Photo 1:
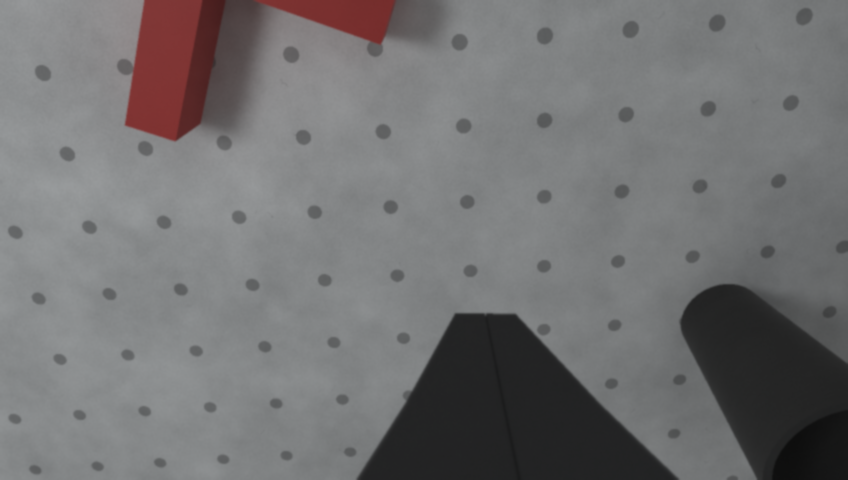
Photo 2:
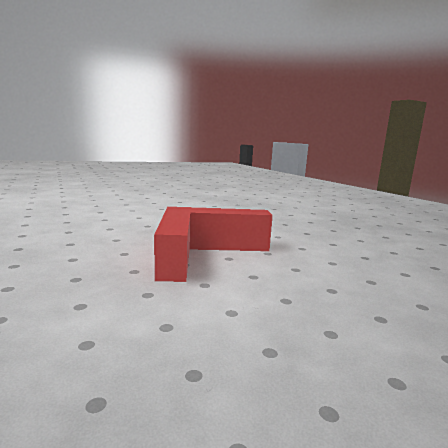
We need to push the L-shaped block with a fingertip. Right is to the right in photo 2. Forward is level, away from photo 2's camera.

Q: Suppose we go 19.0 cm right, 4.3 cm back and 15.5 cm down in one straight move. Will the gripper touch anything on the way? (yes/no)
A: yes
